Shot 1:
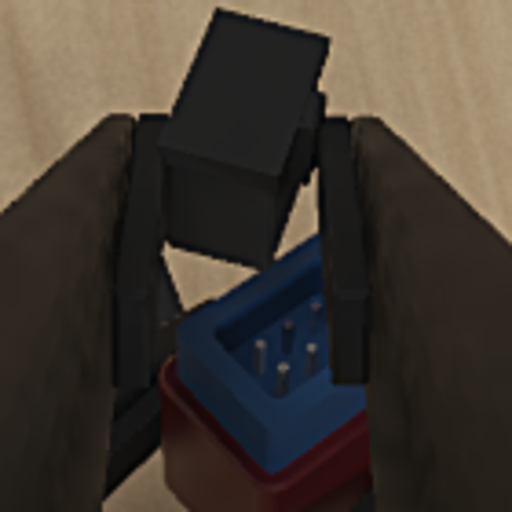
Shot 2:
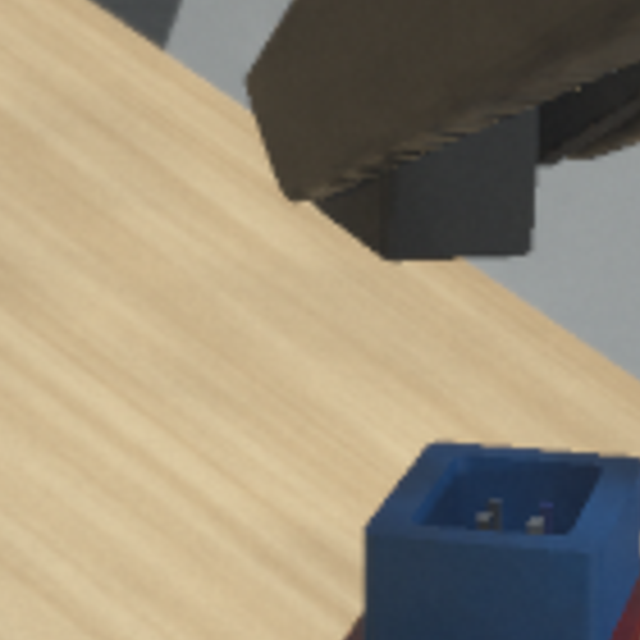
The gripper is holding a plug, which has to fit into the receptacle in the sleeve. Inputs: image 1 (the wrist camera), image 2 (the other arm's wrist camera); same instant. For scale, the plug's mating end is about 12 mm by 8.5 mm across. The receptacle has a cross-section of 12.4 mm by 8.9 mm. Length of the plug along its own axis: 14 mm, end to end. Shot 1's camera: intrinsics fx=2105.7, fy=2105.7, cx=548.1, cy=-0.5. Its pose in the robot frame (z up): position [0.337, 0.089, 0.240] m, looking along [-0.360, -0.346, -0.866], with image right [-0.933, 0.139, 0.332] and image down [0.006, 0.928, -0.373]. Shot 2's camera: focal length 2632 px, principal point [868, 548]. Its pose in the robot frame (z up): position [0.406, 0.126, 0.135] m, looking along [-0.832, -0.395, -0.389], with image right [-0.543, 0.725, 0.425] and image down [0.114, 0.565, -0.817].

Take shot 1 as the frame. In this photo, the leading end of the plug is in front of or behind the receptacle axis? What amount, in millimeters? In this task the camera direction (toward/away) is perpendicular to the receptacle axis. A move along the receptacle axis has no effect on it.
Behind, 1.3 mm

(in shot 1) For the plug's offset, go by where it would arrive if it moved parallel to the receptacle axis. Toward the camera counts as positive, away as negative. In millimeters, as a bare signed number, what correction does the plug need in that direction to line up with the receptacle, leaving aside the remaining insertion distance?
1.3

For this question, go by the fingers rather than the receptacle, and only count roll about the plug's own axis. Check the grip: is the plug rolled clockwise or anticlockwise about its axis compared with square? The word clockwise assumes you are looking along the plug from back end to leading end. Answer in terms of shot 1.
Clockwise

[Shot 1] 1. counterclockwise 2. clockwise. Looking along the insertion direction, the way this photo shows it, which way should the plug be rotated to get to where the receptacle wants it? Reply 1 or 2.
2

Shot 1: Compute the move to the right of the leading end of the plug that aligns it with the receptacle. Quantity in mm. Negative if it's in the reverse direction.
5.3

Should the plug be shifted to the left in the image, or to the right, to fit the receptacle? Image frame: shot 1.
It should be shifted to the right.
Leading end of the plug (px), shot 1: [239, 199]
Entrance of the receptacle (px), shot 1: [300, 326]
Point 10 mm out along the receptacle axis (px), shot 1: [304, 256]
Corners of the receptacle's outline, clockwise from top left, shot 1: [207, 331], [323, 253], [391, 320], [276, 403]
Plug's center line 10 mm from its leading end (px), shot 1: [244, 123]
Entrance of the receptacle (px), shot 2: [510, 494]
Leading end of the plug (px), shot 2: [419, 231]
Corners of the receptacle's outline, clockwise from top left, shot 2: [457, 454], [606, 465], [568, 537], [406, 524]
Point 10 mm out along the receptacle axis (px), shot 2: [512, 323]
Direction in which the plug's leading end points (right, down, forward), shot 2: [-0.10, 0.93, 0.35]
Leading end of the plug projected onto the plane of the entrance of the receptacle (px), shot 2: [420, 505]
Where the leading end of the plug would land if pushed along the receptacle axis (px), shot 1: [237, 311]

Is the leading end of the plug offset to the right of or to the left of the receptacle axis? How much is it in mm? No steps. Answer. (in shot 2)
Left, 5.0 mm

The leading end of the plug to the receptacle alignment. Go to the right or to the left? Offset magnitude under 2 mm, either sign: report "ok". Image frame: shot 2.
Right
